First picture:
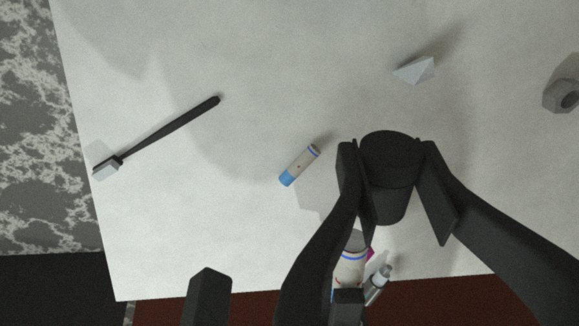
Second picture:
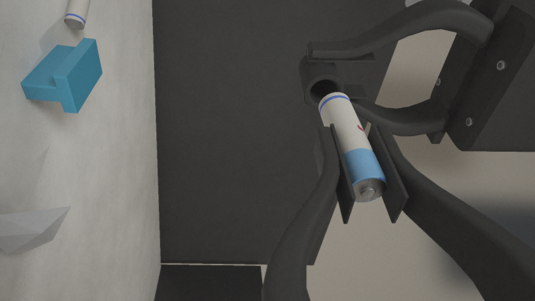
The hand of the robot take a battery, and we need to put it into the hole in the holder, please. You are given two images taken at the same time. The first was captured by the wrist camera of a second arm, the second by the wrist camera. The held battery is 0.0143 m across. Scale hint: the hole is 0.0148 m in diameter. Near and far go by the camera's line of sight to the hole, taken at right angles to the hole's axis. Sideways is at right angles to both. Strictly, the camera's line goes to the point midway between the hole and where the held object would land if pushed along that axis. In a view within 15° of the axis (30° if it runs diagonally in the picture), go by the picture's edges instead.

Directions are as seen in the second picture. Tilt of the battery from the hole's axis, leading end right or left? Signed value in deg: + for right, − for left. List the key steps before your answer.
Leading end at [333, 104]
50 mm back along its center line: [367, 190]
If it were straight, that would be at [361, 188]
The difference has a component of 5.5 px right
At about 3.04 px/mm, that's 5.5 / 3.04 = 1.8 mm
Its tail end leans asin(1.8 / 50) = 2° that way, so its leading end points left
=> -2
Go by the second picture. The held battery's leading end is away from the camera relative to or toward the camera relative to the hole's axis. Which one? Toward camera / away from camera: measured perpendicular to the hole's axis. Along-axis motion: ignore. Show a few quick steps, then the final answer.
The second picture: leading end at [333, 104], hole at [324, 93]
The first picture: leading end at [352, 239], hole at [377, 205]
Let g be the gap along the axis, d the offset away from the second picture's camera, and s the offset to the right in the second picture
s ≈ 2.8 mm
In the second picture it looks 6.4 mm out along the axis: 0.56 g + 0.83 d - 0.01 s = 6.4
In the first picture it looks 17.1 mm out along the axis: 0.71 g + 0.71 s = 17.1
Solving: g = 21.3 mm, d = -6.6 mm
=> toward
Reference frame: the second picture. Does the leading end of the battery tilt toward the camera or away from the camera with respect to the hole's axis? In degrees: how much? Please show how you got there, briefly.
Leading end at [333, 104]
50 mm back along its center line: [367, 190]
If it were straight, that would be at [361, 188]
The difference has a component of 4.1 px away from the camera
At about 1.81 px/mm, that's 4.1 / 1.81 = 2.3 mm
Its tail end leans asin(2.3 / 50) = 3° that way, so its leading end points toward the camera
=> toward, 3°
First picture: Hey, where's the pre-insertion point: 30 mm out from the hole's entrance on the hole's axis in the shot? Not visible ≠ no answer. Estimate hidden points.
[366, 251]
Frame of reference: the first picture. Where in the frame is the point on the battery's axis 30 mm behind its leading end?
[347, 280]
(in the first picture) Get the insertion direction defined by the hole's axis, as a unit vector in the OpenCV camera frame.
[-0.01, -0.77, -0.64]
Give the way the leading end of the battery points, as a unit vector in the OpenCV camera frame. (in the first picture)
[-0.04, -0.80, -0.60]
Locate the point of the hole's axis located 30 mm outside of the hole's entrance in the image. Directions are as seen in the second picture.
[334, 129]
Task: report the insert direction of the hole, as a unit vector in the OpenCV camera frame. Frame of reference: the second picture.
[-0.02, -0.68, 0.73]
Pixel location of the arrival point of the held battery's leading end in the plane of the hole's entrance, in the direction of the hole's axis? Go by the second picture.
[326, 81]
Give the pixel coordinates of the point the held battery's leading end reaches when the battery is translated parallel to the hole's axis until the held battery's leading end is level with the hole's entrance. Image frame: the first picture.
[358, 206]
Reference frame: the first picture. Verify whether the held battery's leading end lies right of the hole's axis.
no
